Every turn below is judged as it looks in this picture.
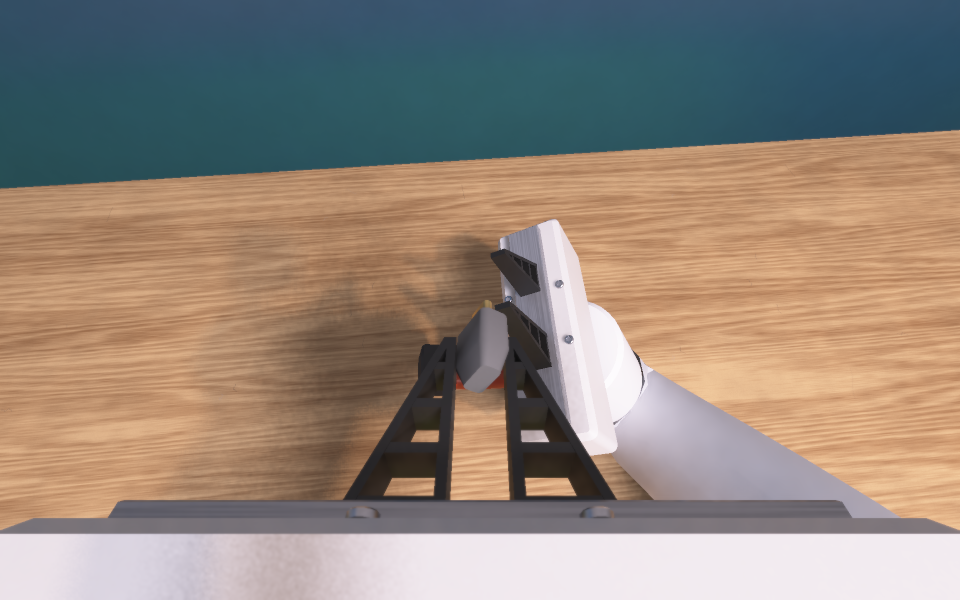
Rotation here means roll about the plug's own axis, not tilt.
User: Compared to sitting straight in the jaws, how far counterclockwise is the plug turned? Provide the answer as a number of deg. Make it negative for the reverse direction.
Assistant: -30
